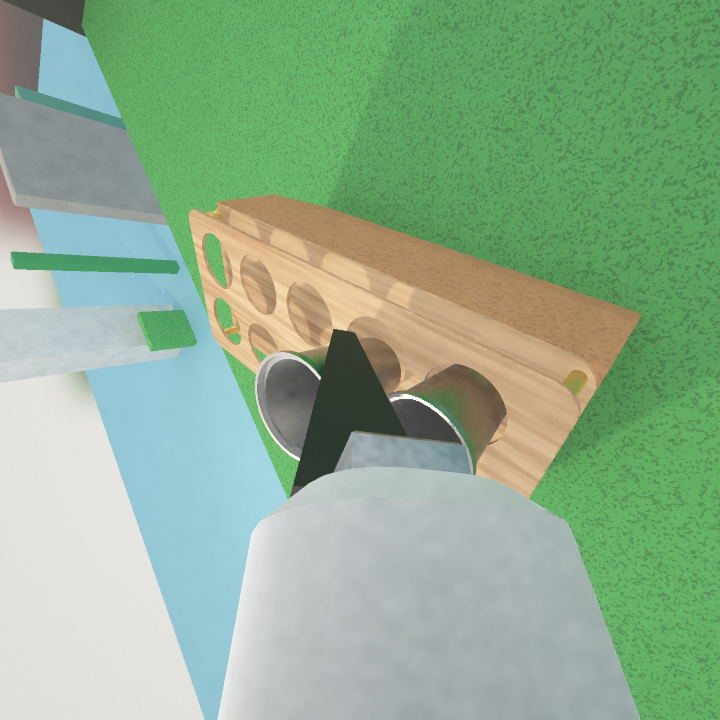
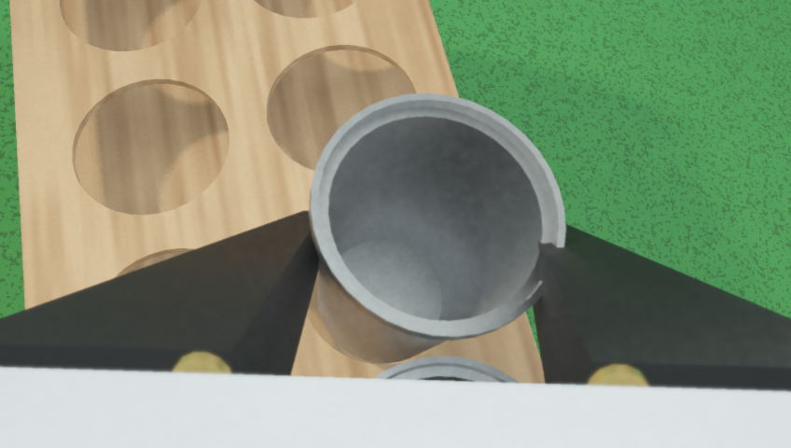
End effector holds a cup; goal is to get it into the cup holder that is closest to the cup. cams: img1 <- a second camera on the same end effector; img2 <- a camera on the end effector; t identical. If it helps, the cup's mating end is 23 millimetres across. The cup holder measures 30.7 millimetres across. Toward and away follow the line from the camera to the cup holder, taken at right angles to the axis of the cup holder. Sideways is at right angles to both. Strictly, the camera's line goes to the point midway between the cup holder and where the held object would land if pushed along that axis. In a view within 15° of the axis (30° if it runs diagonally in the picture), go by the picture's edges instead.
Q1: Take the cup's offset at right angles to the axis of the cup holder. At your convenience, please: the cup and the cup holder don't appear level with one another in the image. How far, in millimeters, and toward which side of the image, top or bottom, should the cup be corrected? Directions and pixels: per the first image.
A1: Toward the top, 4.4 mm
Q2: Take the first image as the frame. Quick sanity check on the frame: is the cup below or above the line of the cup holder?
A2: Below
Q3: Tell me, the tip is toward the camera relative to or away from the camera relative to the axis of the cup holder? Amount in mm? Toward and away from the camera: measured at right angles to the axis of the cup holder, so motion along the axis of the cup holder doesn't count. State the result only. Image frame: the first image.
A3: toward, 1.8 mm
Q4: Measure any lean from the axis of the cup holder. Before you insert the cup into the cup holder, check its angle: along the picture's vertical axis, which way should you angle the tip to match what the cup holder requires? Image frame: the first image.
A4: Up
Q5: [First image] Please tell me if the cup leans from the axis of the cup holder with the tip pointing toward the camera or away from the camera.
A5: away
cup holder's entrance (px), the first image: (373, 354)
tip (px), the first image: (374, 367)
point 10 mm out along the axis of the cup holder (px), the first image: (355, 364)
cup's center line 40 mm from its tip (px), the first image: (296, 408)
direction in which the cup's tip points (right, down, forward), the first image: [0.59, -0.28, 0.76]
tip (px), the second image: (382, 298)
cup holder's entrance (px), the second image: (384, 282)
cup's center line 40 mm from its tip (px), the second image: (439, 211)
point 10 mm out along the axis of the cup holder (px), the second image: (384, 262)
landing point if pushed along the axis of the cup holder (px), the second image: (382, 306)
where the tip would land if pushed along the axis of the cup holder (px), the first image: (382, 362)
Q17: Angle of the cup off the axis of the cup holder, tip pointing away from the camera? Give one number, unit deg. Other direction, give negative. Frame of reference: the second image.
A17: 2.4
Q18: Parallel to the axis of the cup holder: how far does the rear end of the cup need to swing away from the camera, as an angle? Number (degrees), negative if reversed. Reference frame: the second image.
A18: 2.4
